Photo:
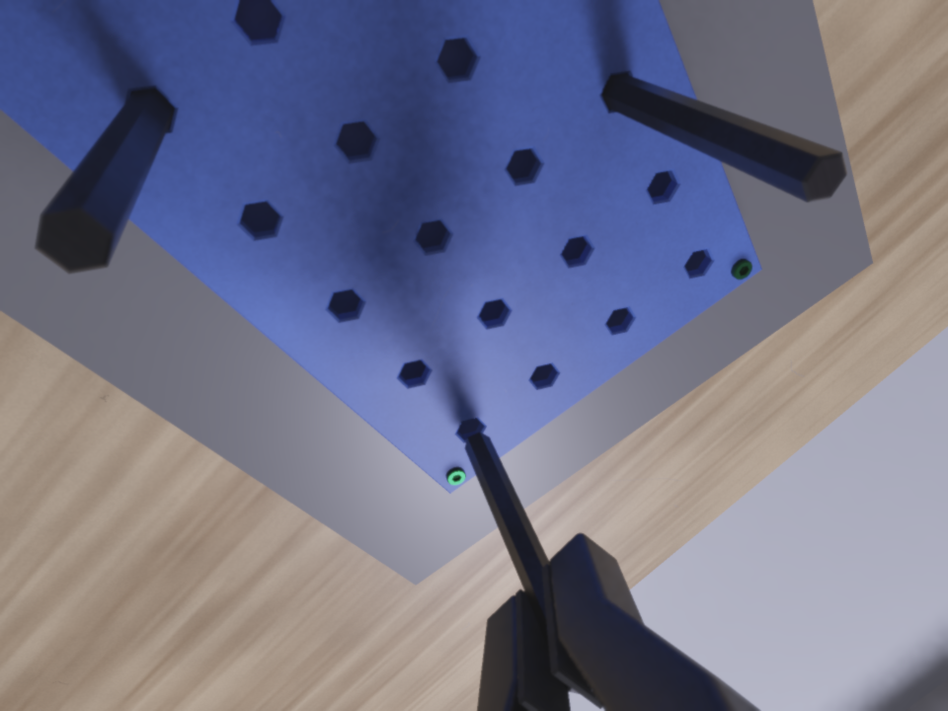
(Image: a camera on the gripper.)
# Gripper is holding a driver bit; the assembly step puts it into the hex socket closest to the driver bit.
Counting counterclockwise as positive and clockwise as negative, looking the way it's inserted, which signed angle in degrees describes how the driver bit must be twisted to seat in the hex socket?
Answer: -14.1°
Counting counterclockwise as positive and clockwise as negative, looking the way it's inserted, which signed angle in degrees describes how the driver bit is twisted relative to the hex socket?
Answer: 14.1°
